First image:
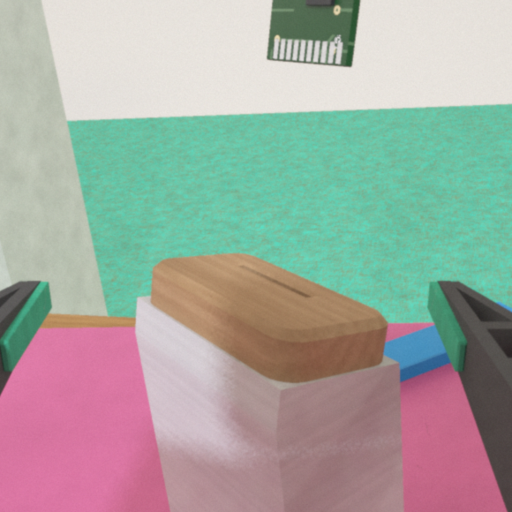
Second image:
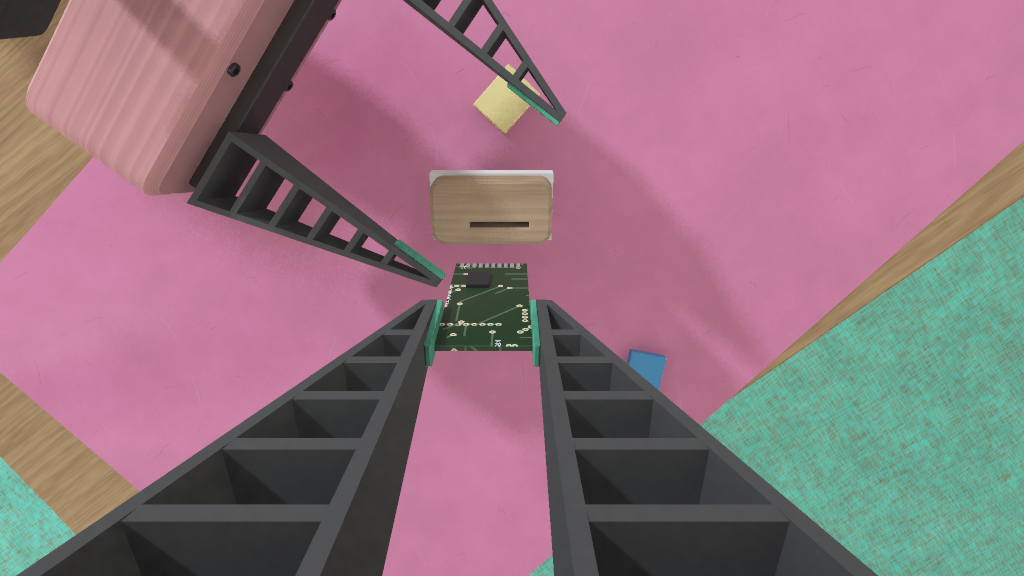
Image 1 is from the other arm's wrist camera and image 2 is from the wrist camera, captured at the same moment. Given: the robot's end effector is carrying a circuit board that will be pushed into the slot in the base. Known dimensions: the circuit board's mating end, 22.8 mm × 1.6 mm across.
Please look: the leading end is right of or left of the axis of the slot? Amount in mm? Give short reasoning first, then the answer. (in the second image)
Leading end at (491, 265), slot at (499, 225)
Gap along the axis ≈ 41.8 mm
Pushed straight in, it lands at (495, 227)
Its miss has a component of 3.7 px left
Scale that way ≈ 2.53 px/mm
Offset = 3.7 / 2.53 = 1.5 mm
=> Left, 1.5 mm
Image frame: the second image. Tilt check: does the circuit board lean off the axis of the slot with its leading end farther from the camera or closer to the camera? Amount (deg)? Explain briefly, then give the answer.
Leading end at (491, 265)
50 mm back along its center line: (484, 341)
If it were straight, that would be at (484, 341)
The difference has a component of 0.0 px farther from the camera
At about 3.69 px/mm, that's 0.0 / 3.69 = 0.0 mm
Its tail end leans asin(0.0 / 50) = 0° that way
=> 0°
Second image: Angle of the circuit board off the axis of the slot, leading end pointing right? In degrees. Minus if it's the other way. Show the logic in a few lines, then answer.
Leading end at (491, 265)
50 mm back along its center line: (484, 341)
If it were straight, that would be at (484, 341)
The difference has a component of 0.0 px right
At about 4.21 px/mm, that's 0.0 / 4.21 = 0.0 mm
Its tail end leans asin(0.0 / 50) = 0° that way
=> 0
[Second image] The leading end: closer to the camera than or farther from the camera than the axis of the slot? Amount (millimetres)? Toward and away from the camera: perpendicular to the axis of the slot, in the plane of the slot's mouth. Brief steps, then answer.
The second image: leading end at (491, 265), slot at (499, 225)
The first image: leading end at (306, 63), slot at (273, 278)
Let g be the gap along the axis, d the offset away from the second image's camera, and s the offset to the right in the second image
s ≈ -1.5 mm
In the second image it looks 13.2 mm out along the axis: 0.29 g + 0.96 d + 0.01 s = 13.2
In the first image it looks 40.1 mm out along the axis: 0.96 g + 0.15 d + 0.23 s = 40.1
Solving: g = 42.0 mm, d = 1.1 mm
=> Farther, 1.1 mm
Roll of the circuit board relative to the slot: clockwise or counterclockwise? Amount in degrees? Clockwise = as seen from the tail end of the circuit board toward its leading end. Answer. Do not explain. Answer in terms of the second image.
0°
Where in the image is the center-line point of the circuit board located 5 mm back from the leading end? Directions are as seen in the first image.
(309, 35)
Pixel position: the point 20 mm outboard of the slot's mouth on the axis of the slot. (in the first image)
(284, 179)
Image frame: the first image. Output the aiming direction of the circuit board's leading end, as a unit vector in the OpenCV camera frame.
[-0.10, 0.96, 0.25]
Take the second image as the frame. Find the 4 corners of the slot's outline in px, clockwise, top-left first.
(469, 222), (528, 222), (528, 227), (469, 227)
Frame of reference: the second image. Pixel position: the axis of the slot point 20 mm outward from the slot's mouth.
(498, 241)
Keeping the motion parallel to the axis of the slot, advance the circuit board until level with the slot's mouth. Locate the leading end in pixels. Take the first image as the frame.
(282, 280)
